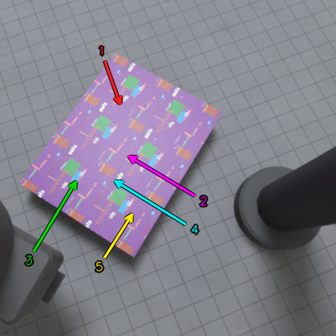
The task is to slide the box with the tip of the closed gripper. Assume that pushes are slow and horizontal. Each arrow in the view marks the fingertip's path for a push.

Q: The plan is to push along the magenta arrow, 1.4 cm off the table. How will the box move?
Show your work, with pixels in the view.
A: The push goes from (194, 195) to (129, 156).
In the view, it goes mostly left.
The center of mass is at (124, 152).
The push's line passes through the center of mass.
Pushing left, through the center of mass, slides it with almost no turn.
Answer: It slides along with almost no turn.
